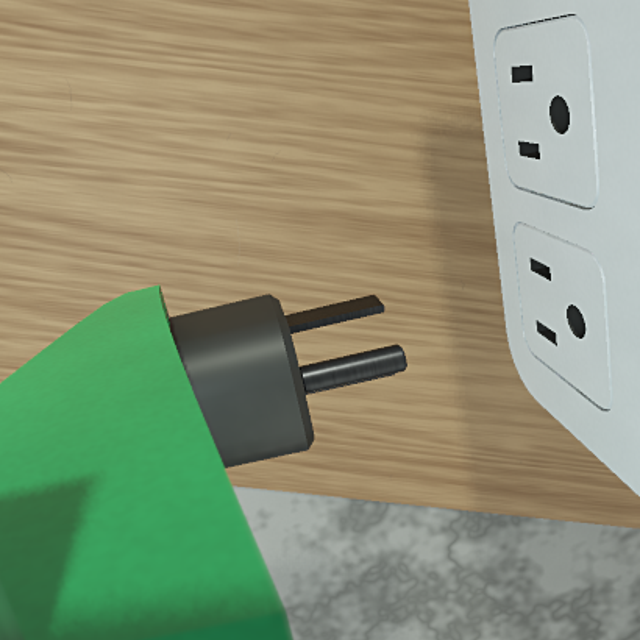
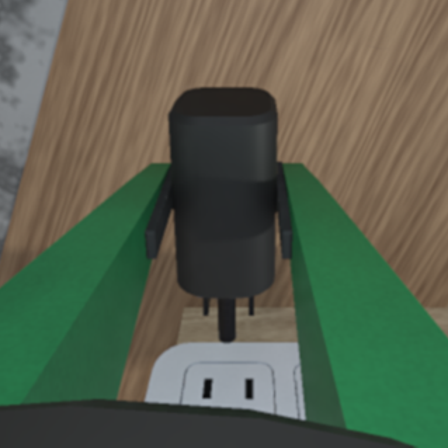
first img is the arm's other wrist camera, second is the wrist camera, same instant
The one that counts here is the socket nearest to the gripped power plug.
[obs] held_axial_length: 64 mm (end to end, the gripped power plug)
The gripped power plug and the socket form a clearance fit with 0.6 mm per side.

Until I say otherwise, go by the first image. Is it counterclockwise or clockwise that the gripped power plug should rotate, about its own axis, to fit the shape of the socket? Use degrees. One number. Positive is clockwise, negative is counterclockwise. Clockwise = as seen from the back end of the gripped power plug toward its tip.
0.0
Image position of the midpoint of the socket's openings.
(557, 310)
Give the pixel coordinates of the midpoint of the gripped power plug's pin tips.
(393, 344)
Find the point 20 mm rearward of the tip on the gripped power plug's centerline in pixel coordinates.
(285, 369)
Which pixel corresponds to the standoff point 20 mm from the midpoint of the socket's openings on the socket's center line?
(444, 335)
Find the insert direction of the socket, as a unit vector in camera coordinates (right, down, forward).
[0.97, -0.23, -0.07]
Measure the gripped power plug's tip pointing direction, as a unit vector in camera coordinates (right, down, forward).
[0.97, -0.23, -0.07]
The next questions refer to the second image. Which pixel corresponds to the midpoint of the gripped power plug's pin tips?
(228, 322)
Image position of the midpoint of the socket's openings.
(227, 403)
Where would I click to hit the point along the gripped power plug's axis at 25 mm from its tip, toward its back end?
(226, 243)
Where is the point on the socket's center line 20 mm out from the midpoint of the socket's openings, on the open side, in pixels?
(226, 348)
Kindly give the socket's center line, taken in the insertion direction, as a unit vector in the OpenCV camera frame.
[0.00, 0.95, 0.30]
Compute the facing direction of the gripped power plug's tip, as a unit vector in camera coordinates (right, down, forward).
[0.00, 0.95, 0.30]
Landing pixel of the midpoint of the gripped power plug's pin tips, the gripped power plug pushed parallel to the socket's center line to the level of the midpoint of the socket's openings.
(229, 403)
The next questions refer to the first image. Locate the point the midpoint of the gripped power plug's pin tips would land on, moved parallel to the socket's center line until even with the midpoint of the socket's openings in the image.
(557, 307)
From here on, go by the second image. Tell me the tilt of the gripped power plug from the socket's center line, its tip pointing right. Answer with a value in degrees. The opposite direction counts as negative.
0.1
